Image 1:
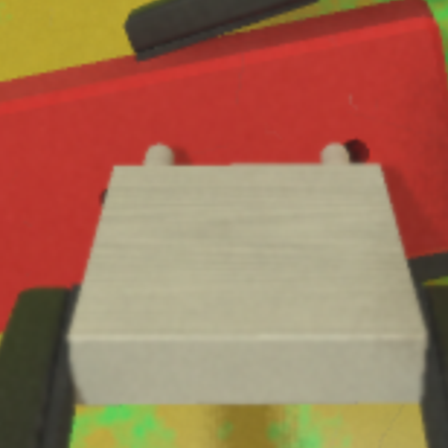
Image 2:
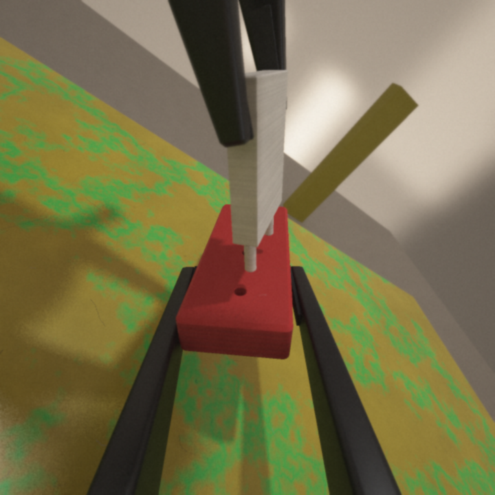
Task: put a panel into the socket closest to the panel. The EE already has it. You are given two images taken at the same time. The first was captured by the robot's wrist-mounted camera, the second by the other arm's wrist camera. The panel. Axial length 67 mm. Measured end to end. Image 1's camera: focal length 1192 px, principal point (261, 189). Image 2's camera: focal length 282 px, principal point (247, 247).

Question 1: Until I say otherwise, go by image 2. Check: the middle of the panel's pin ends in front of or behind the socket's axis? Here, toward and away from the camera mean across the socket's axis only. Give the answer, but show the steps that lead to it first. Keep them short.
Image 2: tip at (260, 250), socket at (244, 270)
Image 1: tip at (247, 155), socket at (273, 170)
Let g be the gap along the axis, d the offset away from image 2's camera, and s the offset to the right in image 2
s ≈ 7.1 mm
In image 2 it looks 8.9 mm out along the axis: 0.8 g + 0.6 d - 0.02 s = 8.9
In image 1 it looks -4.4 mm across the axis (right is positive): -0.95 d - 0.3 s = -4.4
Solving: g = 9.5 mm, d = 2.4 mm
So: behind
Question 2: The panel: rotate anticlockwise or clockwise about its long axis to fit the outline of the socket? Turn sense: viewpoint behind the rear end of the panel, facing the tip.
anticlockwise
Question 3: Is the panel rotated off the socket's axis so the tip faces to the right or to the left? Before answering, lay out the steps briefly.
Tip at (260, 250)
50 mm back along its center line: (260, 130)
If it were straight, that would be at (265, 129)
The difference has a component of 4.6 px to the left
At about 2.88 px/mm, that's 4.6 / 2.88 = 1.6 mm
Its rear end leans asin(1.6 / 50) = 2° that way, so its tip points to the right
So: right
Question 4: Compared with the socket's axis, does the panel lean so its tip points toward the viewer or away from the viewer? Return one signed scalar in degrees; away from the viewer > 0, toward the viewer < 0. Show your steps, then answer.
Tip at (260, 250)
50 mm back along its center line: (260, 130)
If it were straight, that would be at (265, 129)
The difference has a component of 0.7 px toward the viewer
At about 0.53 px/mm, that's 0.7 / 0.53 = 1.3 mm
Its rear end leans asin(1.3 / 50) = 1° that way, so its tip points away from the viewer
So: 1
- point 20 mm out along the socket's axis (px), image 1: (272, 215)
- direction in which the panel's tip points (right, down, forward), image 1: [-0.01, -0.40, 0.92]
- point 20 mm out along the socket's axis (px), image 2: (244, 231)
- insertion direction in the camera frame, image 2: [-0.01, 0.85, 0.53]
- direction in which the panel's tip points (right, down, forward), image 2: [0.02, 0.83, 0.55]
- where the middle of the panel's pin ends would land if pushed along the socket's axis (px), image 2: (259, 267)
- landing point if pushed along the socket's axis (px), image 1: (248, 136)
